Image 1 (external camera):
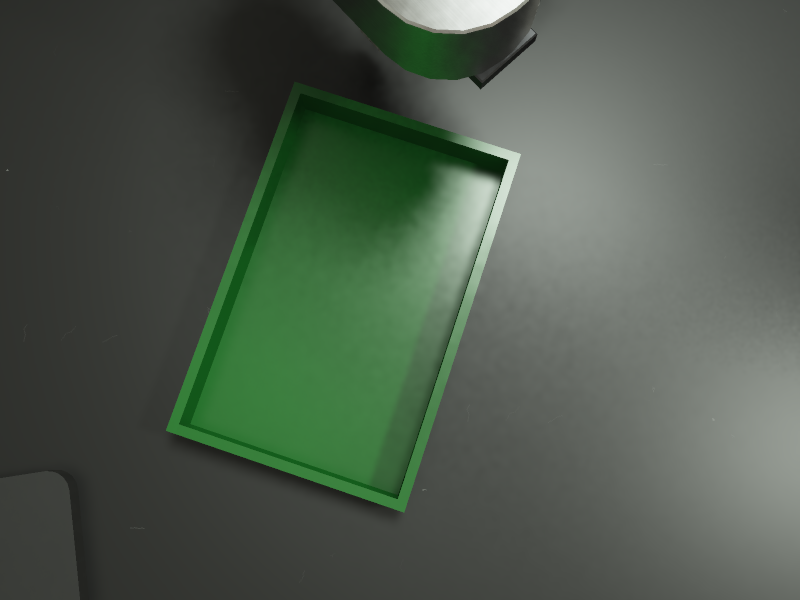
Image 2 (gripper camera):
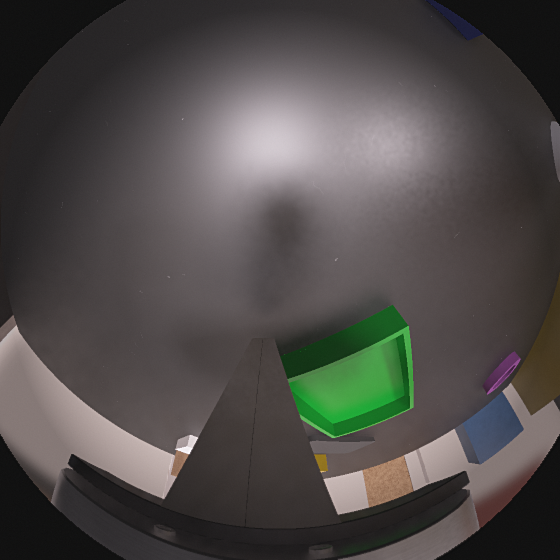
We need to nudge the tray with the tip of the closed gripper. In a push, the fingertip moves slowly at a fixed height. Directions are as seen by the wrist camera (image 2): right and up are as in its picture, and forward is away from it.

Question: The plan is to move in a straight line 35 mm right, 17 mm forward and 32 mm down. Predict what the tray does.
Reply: It slides along with almost no turn.
